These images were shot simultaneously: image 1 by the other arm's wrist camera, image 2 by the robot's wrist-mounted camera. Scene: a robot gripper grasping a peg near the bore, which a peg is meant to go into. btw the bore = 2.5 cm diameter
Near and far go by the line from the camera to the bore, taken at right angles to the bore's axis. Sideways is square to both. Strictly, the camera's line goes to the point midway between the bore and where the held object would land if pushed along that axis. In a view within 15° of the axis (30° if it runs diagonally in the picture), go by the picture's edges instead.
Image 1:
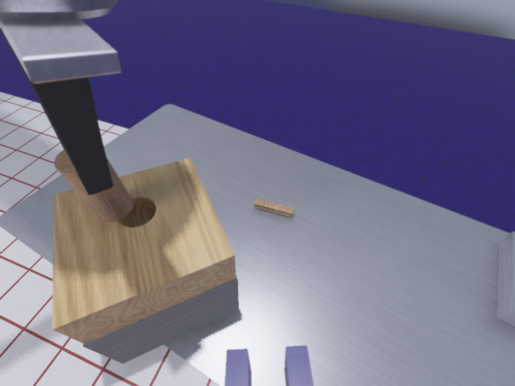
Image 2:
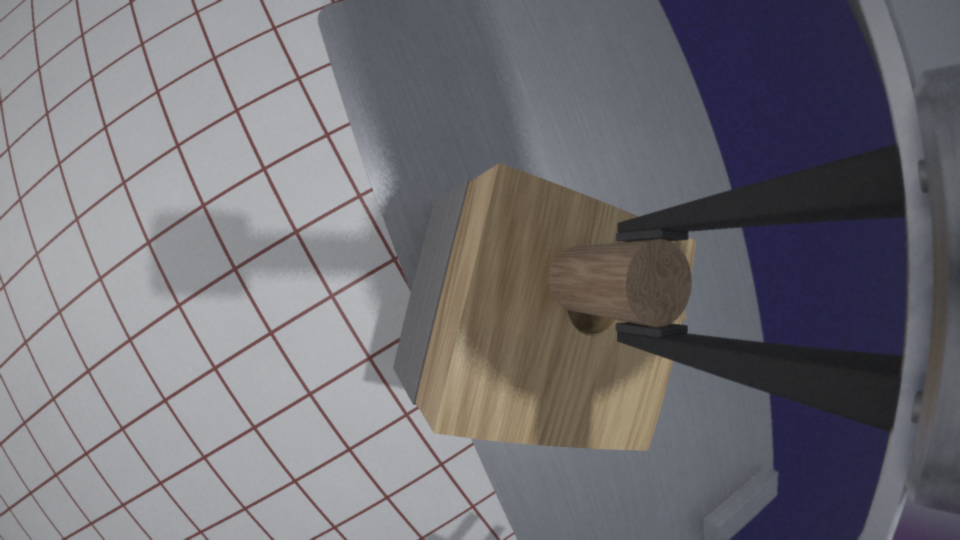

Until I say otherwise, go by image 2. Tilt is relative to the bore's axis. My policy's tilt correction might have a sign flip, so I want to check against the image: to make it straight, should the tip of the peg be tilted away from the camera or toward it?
The tip should be tilted toward the camera.
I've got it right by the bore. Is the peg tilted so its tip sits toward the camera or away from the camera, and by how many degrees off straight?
Tip away from the camera, 3°
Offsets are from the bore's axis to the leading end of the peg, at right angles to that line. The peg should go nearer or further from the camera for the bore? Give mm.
Further, 11.5 mm.
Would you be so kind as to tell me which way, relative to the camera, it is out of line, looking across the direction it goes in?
Toward the camera
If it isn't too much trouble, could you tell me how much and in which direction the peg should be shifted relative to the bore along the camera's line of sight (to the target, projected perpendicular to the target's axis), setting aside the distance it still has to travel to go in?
11.5 mm away from the camera
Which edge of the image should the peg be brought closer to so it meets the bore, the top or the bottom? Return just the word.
bottom
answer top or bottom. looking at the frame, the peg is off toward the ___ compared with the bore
top
